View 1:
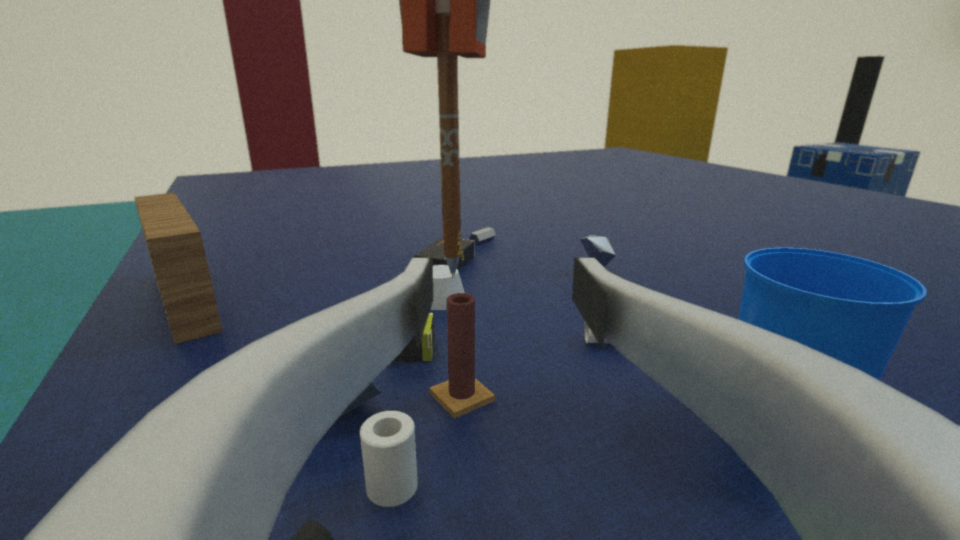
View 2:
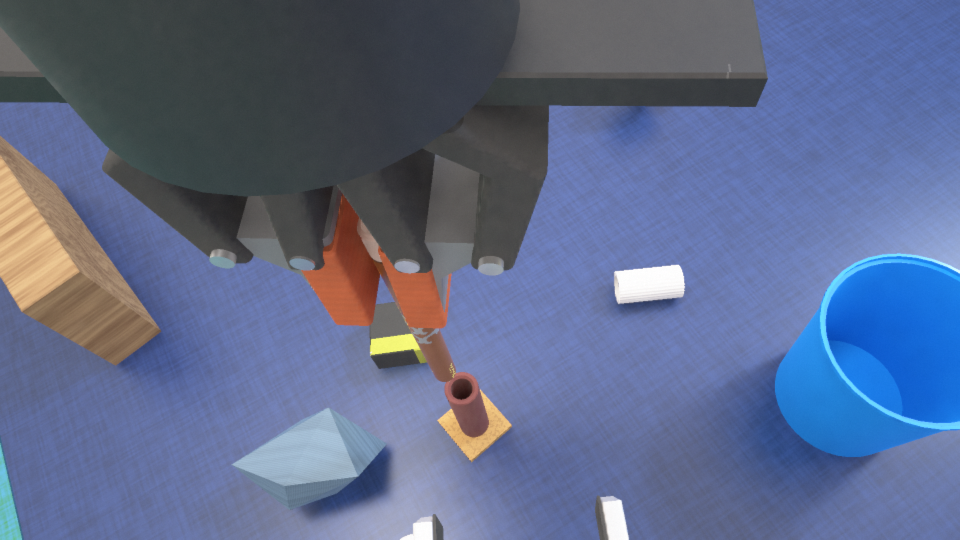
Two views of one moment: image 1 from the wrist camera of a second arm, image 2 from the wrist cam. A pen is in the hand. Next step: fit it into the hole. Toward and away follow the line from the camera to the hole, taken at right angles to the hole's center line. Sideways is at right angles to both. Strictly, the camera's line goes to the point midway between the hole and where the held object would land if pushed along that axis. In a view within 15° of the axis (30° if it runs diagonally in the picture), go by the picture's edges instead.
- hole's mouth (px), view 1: [460, 298]
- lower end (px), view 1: [453, 278]
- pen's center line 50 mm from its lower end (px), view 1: [450, 165]
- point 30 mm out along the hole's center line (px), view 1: [459, 234]
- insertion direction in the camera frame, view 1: [0.00, 0.93, 0.37]
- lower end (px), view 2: [449, 380]
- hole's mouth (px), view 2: [461, 388]
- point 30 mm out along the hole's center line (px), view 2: [451, 360]
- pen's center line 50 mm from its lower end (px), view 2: [426, 332]
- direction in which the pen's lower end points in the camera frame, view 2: [0.08, 0.42, 0.90]
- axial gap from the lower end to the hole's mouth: 9.7 mm
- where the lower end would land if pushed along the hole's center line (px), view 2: [452, 388]
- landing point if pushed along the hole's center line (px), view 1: [453, 298]
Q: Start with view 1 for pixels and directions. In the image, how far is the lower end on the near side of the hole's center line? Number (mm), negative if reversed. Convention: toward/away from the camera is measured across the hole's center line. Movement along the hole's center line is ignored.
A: -0.5
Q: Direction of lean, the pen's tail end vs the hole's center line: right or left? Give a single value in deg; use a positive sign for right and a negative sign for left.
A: -0.4
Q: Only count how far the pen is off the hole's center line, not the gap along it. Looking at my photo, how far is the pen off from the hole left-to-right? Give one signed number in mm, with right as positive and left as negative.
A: -3.2 mm
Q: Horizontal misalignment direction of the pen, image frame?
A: left
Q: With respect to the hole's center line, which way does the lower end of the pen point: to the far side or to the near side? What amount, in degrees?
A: far side, 1.9°
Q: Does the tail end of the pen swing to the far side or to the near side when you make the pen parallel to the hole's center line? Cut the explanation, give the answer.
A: far side
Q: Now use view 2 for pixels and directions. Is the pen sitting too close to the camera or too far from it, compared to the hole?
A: Too far
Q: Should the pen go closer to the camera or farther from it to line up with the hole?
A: Closer
